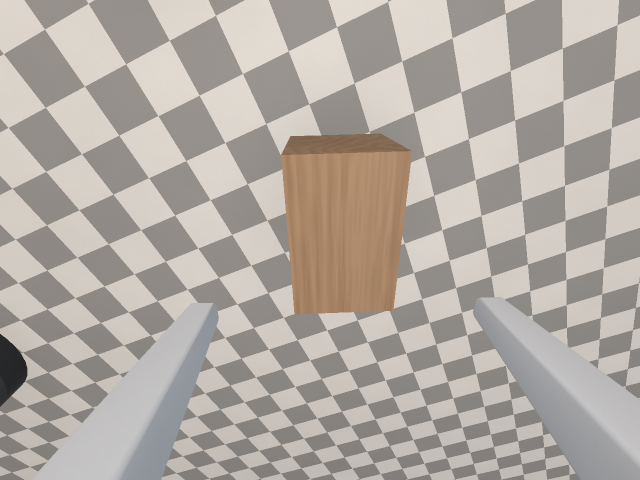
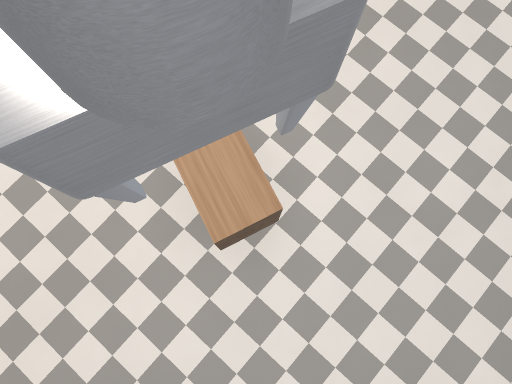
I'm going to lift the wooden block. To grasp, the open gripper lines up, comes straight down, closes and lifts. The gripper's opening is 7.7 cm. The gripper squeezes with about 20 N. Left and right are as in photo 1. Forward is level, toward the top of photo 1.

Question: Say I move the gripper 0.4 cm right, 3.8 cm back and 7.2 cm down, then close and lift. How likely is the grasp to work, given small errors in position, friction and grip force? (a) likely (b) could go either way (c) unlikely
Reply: b
